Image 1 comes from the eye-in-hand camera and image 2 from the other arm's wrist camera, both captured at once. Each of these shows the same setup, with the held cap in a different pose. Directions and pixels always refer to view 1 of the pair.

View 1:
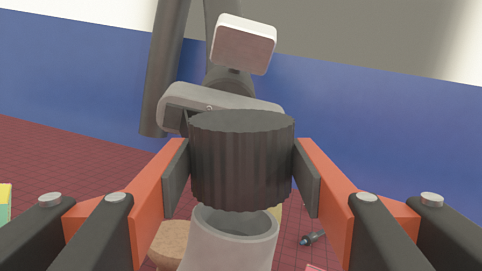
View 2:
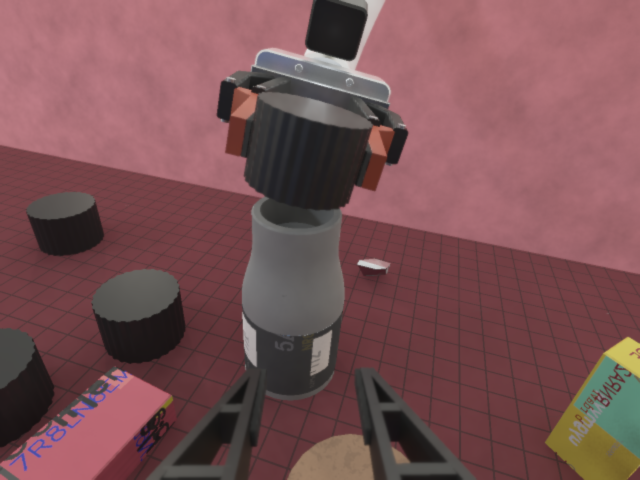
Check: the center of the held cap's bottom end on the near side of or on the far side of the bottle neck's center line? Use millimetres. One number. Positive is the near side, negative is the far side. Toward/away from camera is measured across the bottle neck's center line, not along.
-3.1
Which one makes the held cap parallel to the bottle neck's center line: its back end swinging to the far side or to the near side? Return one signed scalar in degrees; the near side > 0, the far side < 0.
-5
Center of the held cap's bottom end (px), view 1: x=241, y=186
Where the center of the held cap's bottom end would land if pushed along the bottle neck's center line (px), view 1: x=236, y=212

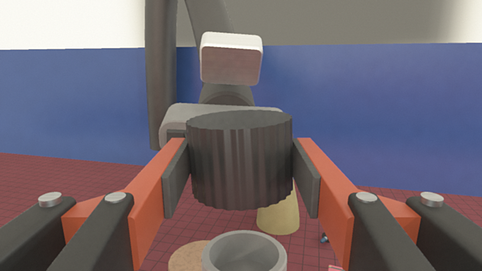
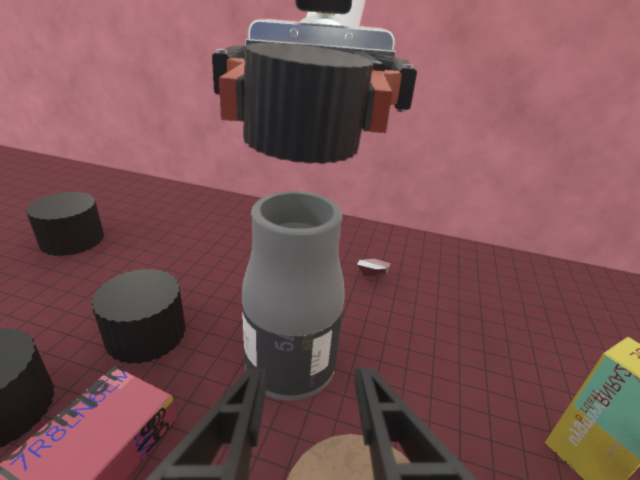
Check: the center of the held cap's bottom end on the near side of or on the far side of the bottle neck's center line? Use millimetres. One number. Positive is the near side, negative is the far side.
-2.8
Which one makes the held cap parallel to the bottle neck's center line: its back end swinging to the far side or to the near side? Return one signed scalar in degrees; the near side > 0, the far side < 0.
0
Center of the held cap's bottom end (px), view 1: x=242, y=186
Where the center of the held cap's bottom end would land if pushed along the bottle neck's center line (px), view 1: x=242, y=248

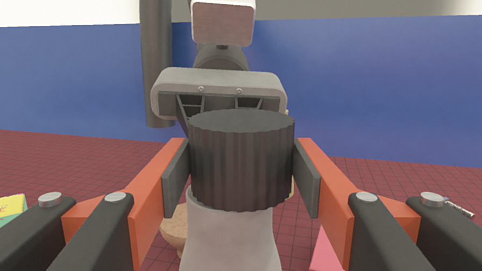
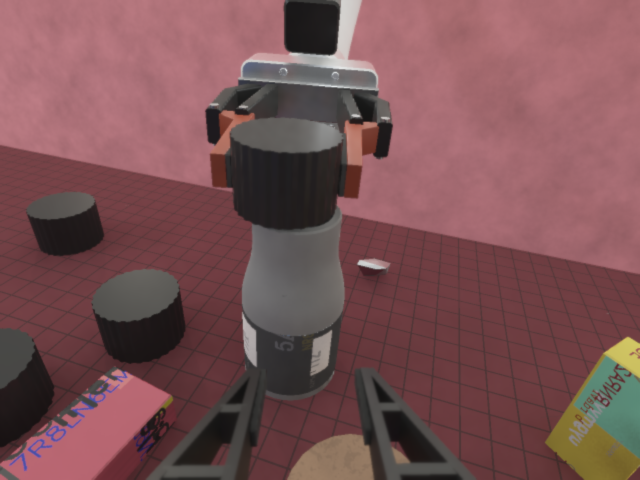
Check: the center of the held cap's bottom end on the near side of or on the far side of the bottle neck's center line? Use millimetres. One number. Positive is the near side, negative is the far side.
1.2
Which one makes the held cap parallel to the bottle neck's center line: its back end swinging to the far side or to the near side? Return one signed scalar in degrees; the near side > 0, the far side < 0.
0
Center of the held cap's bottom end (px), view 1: x=241, y=186
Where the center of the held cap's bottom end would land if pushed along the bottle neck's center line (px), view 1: x=241, y=190

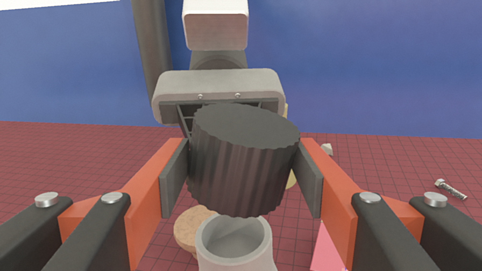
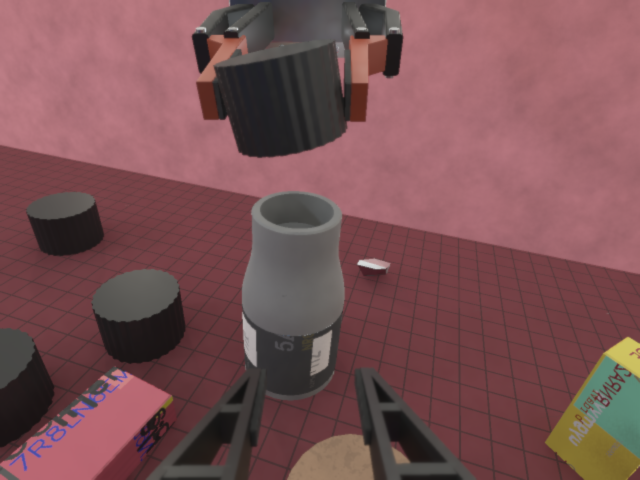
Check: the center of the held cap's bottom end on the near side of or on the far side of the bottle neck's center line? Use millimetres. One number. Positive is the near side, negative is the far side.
3.0
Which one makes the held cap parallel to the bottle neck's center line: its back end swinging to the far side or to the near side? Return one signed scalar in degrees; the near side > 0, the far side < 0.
-2
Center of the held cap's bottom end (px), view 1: x=235, y=184
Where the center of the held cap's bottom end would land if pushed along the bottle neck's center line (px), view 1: x=239, y=236

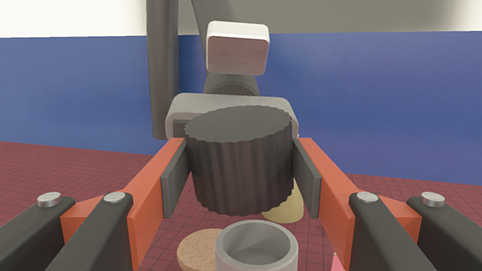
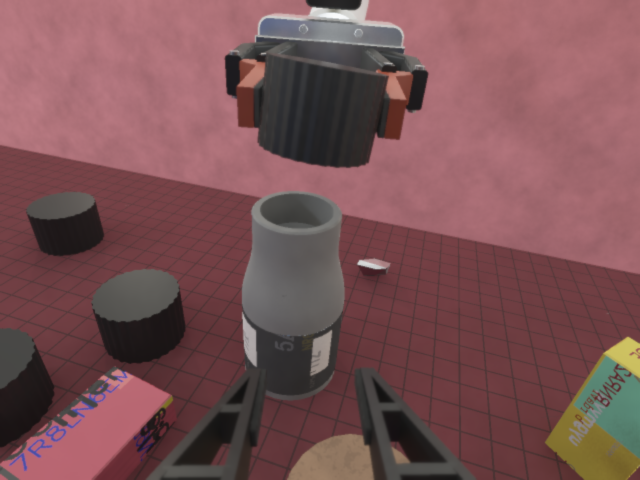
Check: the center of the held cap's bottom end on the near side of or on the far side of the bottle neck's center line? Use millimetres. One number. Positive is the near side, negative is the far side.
-1.5
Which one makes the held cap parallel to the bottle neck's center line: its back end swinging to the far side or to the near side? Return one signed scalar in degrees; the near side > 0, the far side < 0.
-6
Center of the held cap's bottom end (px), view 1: x=244, y=185
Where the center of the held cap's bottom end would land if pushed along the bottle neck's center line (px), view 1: x=244, y=239

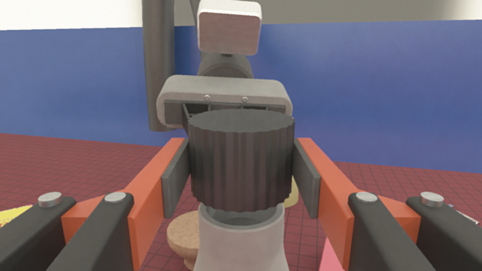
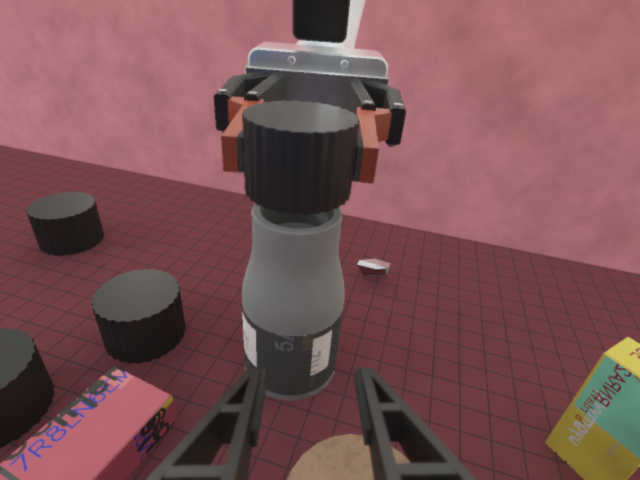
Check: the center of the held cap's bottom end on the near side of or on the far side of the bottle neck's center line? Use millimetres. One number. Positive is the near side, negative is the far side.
0.0
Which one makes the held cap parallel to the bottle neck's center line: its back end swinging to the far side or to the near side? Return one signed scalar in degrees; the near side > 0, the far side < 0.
0
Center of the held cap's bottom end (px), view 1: x=241, y=186
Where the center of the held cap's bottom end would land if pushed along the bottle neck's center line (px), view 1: x=241, y=205
